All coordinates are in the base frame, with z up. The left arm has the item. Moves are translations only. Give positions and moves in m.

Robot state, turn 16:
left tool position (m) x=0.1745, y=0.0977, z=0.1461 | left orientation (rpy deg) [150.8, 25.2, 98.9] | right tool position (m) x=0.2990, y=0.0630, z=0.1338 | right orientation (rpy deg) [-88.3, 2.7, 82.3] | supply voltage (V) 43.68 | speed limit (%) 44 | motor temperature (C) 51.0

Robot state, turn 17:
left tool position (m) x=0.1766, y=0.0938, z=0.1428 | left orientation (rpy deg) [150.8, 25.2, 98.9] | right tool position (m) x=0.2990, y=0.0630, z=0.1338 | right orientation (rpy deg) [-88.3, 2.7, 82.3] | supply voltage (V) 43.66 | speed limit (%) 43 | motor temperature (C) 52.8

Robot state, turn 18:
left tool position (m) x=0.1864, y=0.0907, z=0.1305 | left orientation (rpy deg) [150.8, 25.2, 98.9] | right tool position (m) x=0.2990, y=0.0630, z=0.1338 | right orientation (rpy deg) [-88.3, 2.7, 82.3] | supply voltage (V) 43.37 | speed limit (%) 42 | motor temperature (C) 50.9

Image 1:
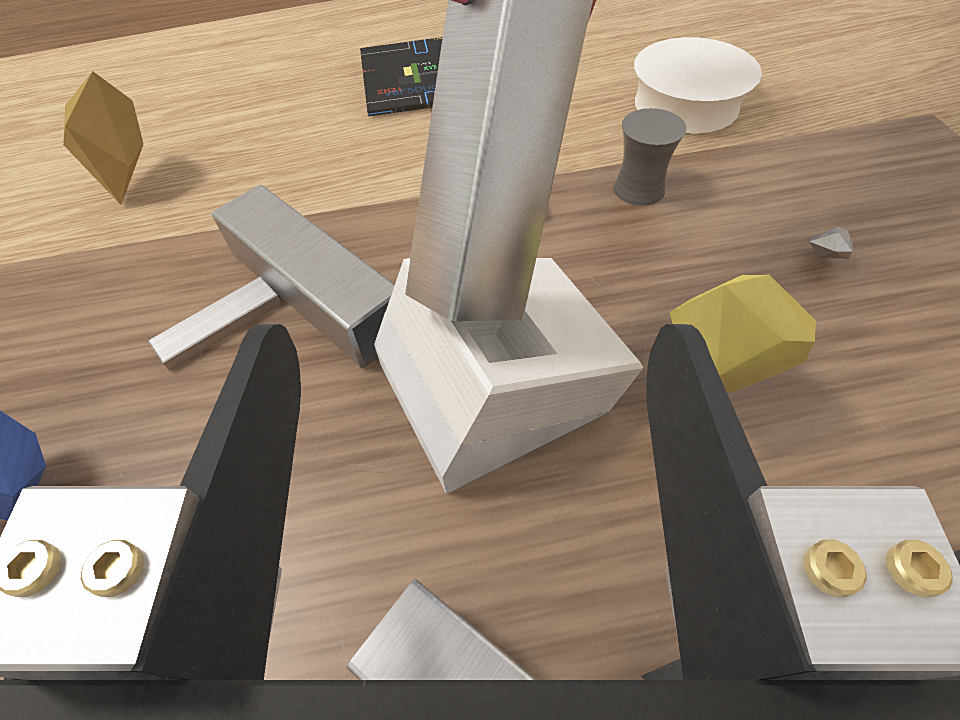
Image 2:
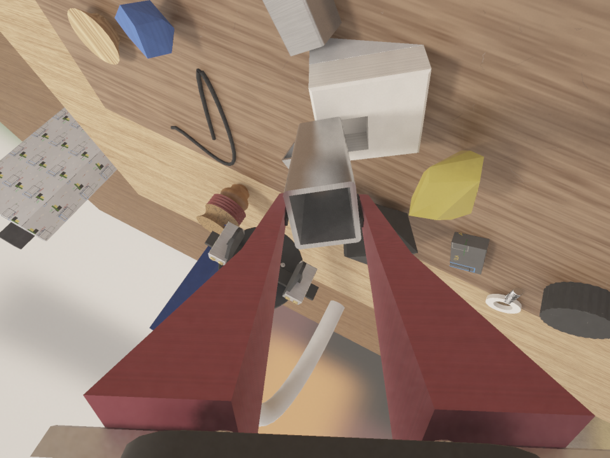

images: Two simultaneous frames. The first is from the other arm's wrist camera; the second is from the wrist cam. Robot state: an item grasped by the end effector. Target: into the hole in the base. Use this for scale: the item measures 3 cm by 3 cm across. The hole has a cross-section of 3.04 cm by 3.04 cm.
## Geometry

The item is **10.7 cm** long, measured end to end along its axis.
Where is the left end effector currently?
x=0.1864, y=0.0907, z=0.1305
